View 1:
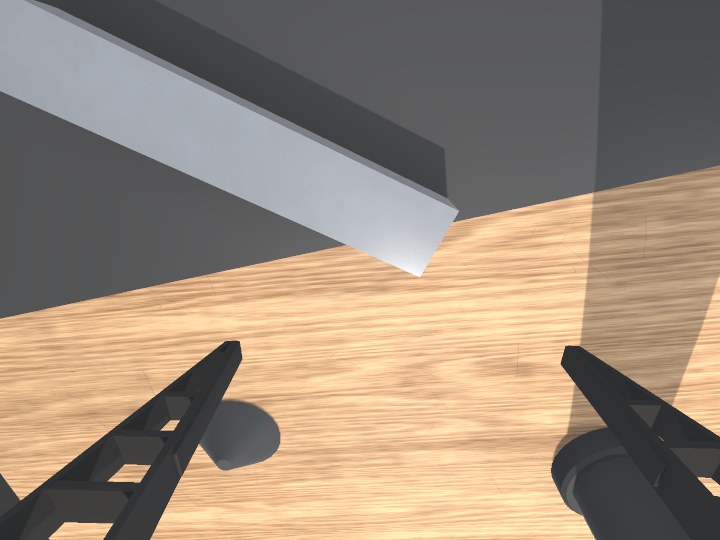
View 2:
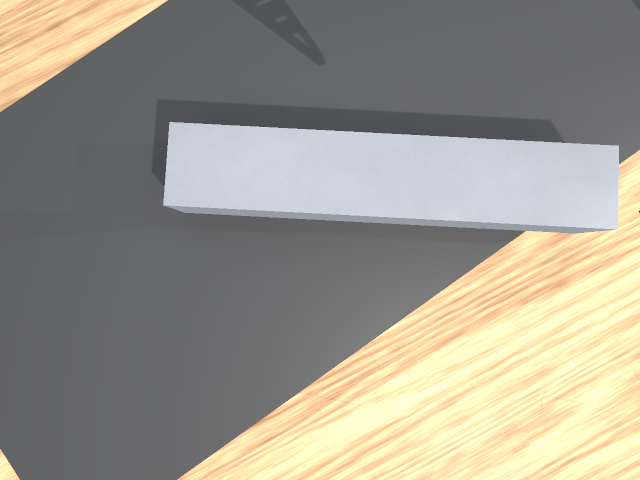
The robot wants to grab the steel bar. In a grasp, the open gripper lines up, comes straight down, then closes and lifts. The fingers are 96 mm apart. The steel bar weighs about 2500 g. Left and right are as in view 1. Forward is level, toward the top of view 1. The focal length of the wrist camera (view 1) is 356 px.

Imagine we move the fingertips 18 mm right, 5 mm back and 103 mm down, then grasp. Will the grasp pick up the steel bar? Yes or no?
No

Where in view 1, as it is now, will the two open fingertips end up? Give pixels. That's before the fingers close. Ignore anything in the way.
[332, 247] and [501, 248]

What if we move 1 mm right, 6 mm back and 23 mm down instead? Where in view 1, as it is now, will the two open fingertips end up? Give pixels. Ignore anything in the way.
[266, 326] and [530, 329]

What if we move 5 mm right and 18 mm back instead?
[262, 395] and [564, 400]

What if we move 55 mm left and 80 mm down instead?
[185, 253] and [374, 255]

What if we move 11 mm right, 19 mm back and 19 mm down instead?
[294, 361] and [555, 365]
